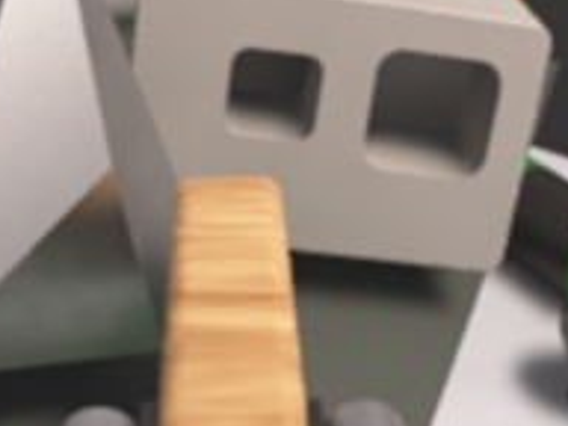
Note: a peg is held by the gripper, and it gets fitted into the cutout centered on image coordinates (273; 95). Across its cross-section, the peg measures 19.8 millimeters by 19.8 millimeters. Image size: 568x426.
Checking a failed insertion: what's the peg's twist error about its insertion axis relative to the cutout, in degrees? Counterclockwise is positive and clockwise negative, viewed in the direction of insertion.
8°
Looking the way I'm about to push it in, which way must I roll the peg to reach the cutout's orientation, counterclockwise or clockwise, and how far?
Clockwise, 8°.
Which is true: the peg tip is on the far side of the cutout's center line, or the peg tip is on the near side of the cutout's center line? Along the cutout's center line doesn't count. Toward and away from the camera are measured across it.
far side
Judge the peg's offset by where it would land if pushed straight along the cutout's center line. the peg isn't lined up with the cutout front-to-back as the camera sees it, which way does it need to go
forward, toward the camera
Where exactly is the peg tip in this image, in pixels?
(228, 226)
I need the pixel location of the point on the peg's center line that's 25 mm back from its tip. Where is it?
(229, 285)
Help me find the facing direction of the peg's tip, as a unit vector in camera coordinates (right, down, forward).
[-0.04, -0.46, 0.89]
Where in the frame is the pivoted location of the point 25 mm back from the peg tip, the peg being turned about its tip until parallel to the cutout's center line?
(228, 286)
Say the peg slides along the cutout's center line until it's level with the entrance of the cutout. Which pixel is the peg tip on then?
(228, 146)
